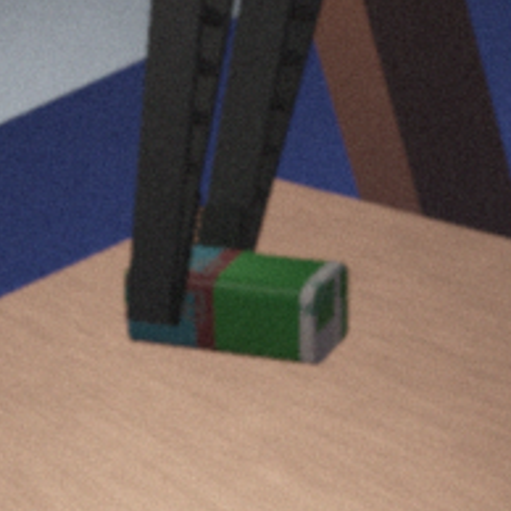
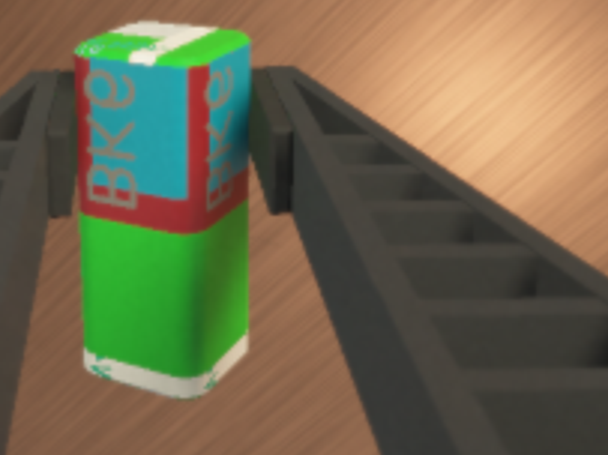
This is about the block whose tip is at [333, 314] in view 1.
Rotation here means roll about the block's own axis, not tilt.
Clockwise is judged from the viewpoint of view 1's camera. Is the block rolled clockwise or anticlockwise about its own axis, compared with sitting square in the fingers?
anticlockwise
